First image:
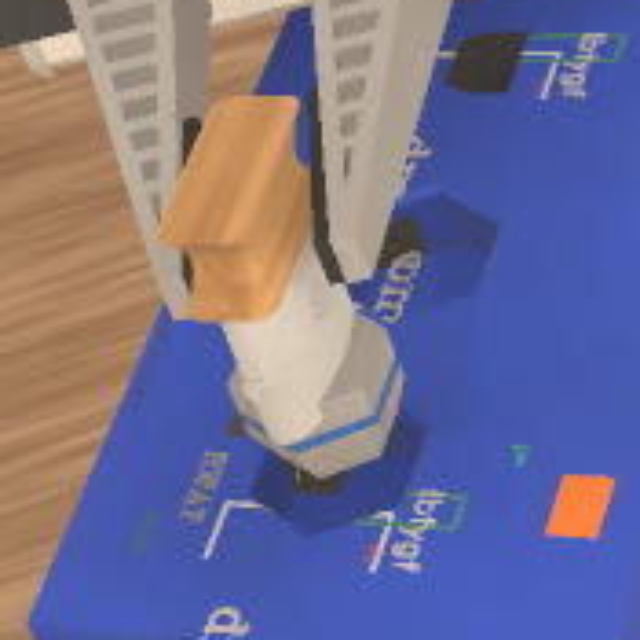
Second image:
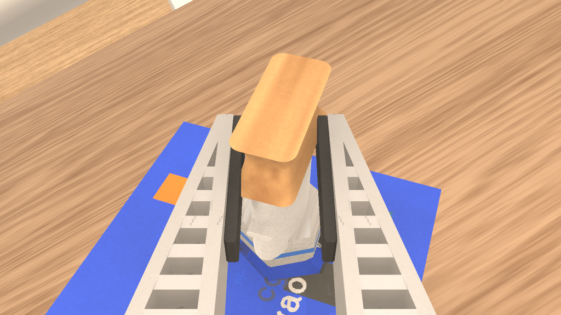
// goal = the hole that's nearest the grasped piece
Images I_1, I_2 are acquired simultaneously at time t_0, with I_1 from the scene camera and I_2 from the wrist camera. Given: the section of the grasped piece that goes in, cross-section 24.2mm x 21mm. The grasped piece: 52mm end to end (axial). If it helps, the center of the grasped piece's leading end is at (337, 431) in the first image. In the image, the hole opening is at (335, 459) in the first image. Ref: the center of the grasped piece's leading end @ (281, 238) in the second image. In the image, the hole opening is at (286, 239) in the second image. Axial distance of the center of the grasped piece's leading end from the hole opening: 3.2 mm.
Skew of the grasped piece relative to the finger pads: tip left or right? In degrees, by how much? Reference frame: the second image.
0°
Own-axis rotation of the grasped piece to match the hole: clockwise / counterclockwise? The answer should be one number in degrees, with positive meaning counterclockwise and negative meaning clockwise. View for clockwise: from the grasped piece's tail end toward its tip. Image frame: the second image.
-2
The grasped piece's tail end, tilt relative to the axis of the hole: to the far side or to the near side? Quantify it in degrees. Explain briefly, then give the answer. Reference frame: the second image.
If it were straight, the grasped piece would be seen about 36° from end-on
It's seen about 32° from end-on
Its tail end leans 36 - 32 = 4° to the near side, so its tip points to the far side
Final answer: 4° to the near side
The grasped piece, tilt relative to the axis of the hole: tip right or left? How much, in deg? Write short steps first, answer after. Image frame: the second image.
Tip at (281, 238)
50 mm back along its center line: (283, 108)
If it were straight, that would be at (285, 99)
The difference has a component of 1.6 px left
At about 4.75 px/mm, that's 1.6 / 4.75 = 0.3 mm
Its tail end leans asin(0.3 / 50) = 0° that way
Final answer: 0°
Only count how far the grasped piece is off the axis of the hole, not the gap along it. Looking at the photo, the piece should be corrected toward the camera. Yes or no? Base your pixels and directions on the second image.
No
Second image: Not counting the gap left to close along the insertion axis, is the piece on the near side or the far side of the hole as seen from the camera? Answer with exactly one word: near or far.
near
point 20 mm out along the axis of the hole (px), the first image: (293, 367)
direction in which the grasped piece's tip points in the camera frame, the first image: [0.39, 0.79, 0.48]
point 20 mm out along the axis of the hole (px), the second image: (288, 193)
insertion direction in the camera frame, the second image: [-0.01, 0.69, 0.72]
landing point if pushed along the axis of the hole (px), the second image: (281, 245)
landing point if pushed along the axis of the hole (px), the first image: (343, 446)
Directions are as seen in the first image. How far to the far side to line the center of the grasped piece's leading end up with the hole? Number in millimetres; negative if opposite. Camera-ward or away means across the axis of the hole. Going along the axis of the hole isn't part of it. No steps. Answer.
-1.8
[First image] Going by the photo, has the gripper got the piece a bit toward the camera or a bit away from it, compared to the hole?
A bit away from the camera, 1.8 mm.
